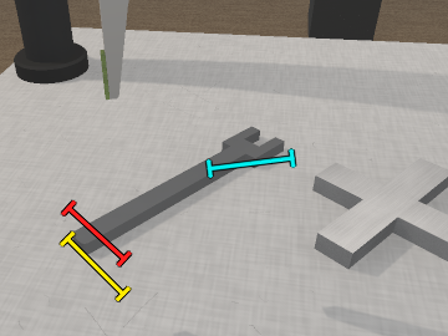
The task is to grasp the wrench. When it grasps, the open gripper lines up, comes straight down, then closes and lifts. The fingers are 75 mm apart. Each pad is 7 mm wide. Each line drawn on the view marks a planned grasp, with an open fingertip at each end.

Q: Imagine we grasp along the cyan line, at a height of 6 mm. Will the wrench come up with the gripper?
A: No.
